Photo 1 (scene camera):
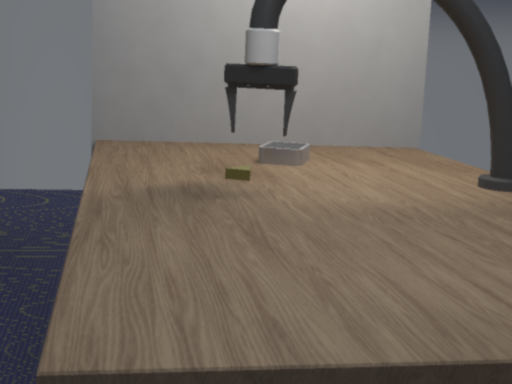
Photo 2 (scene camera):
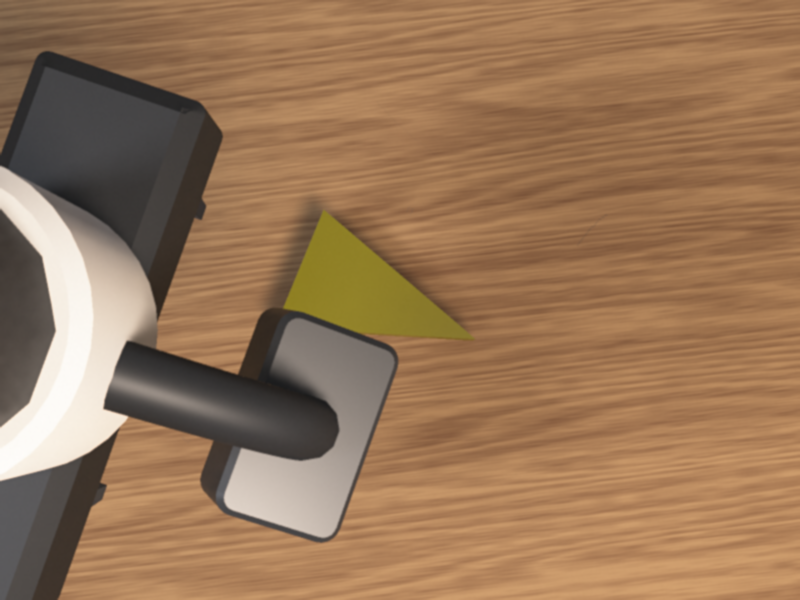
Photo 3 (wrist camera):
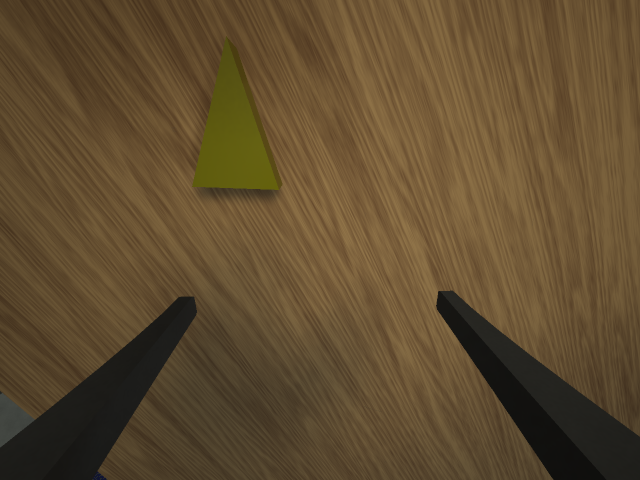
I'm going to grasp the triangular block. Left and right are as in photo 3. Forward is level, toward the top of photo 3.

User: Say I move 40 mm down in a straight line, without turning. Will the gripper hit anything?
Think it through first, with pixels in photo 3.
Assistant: Path of the gripper's tip: [317, 301] to [316, 257]
Height above the table: 86 mm to 46 mm
Nothing is in the way.
Answer: No.
